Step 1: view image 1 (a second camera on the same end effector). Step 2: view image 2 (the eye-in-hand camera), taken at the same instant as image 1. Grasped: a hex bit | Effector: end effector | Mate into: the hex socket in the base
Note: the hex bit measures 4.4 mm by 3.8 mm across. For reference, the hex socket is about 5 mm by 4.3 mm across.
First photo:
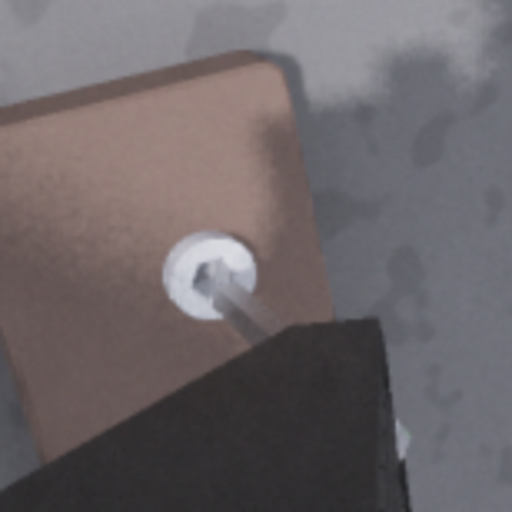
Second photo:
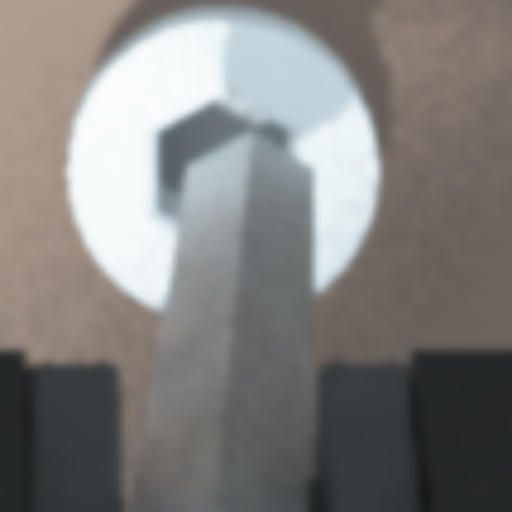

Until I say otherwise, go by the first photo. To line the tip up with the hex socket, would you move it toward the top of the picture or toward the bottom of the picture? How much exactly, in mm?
up, 0.8 mm
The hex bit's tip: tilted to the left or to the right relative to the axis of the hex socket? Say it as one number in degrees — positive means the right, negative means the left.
1
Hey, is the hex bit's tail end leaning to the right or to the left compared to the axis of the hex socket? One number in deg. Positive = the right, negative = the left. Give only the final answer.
-1
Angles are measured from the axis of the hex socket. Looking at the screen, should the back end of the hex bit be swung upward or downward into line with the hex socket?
downward
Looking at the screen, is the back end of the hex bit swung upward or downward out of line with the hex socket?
upward
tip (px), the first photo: [230, 298]
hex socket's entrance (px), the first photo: [214, 279]
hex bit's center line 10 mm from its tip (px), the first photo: [262, 328]
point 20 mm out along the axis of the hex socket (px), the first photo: [283, 343]
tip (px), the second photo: [251, 201]
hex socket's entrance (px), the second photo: [223, 172]
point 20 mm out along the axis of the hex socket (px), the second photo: [235, 313]
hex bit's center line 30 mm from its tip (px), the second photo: [227, 472]
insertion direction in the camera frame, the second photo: [0.03, -0.09, 1.00]
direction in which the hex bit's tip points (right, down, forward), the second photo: [0.07, -0.11, 0.99]
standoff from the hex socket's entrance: 4.6 mm
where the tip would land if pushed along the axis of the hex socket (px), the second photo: [248, 173]
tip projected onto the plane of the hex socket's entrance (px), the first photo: [215, 285]
